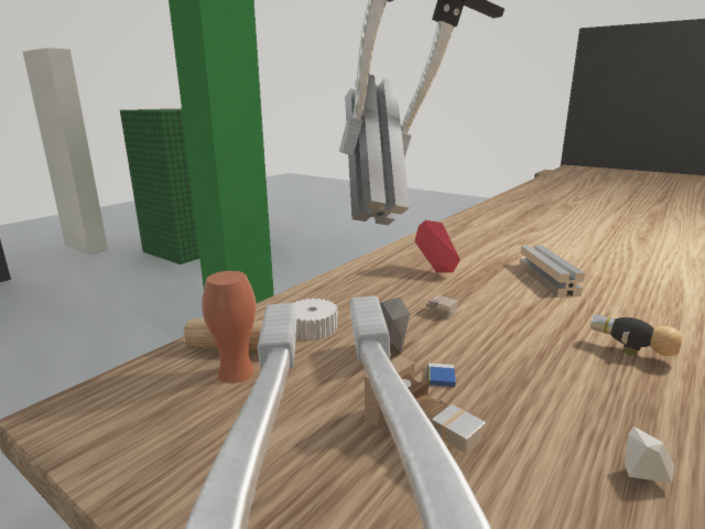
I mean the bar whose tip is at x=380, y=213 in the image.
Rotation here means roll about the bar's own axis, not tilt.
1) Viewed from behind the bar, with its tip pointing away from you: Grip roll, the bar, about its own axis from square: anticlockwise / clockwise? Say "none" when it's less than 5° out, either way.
none
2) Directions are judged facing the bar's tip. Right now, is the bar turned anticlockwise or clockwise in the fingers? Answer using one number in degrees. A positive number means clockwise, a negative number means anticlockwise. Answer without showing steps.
+2
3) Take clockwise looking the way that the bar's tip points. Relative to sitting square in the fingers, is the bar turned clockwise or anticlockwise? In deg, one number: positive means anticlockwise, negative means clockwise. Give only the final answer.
+2
